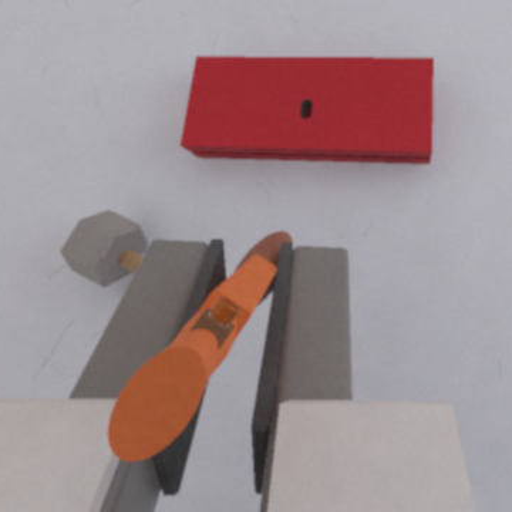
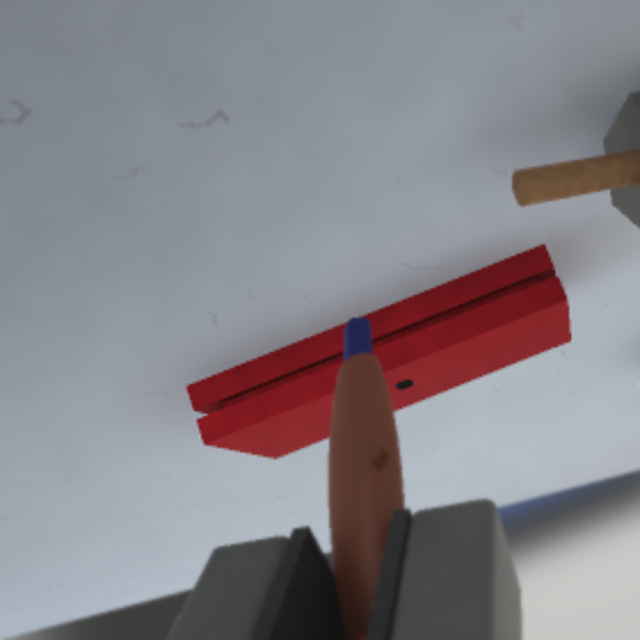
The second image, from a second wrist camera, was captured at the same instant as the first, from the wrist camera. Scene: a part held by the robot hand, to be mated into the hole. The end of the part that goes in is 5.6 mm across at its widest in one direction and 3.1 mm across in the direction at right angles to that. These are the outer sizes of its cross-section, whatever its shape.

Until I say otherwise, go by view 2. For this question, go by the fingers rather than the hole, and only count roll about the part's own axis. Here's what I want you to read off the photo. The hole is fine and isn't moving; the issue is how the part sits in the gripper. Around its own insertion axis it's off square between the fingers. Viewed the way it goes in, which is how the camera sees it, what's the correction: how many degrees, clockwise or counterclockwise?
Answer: 31 degrees counterclockwise

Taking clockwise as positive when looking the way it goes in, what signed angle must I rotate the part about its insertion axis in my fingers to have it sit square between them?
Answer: -31°

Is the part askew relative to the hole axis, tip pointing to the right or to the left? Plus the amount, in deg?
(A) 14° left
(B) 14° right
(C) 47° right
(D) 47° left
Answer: B

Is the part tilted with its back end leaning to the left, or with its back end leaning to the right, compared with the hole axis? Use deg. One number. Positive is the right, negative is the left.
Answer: -14

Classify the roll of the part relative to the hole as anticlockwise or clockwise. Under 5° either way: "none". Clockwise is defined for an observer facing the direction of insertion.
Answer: Clockwise

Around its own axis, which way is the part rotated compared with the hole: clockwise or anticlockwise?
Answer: Clockwise

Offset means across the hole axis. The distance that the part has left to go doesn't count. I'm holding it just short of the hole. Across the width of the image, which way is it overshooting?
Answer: To the left.

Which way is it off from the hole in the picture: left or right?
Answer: Left

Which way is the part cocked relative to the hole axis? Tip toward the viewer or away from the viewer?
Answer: Away

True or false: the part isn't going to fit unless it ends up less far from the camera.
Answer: False

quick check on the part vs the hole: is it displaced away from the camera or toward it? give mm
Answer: toward the camera, 39.8 mm

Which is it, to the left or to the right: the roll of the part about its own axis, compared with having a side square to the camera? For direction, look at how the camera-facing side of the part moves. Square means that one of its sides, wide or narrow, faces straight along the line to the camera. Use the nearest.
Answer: Right
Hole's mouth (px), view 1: [306, 109]
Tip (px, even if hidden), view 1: [274, 253]
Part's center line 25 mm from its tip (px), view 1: [261, 270]
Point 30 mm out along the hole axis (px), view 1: [275, 50]
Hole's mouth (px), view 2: [404, 384]
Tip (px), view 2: [356, 327]
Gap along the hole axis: 2.0 mm
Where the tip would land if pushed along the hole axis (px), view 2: [352, 314]
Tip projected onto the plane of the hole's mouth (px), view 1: [276, 254]

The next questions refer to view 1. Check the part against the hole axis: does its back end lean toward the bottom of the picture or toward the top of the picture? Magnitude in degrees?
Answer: 13° down

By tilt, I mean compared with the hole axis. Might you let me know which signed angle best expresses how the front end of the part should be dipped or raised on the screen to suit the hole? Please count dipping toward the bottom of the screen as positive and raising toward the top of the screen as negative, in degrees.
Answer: +13°
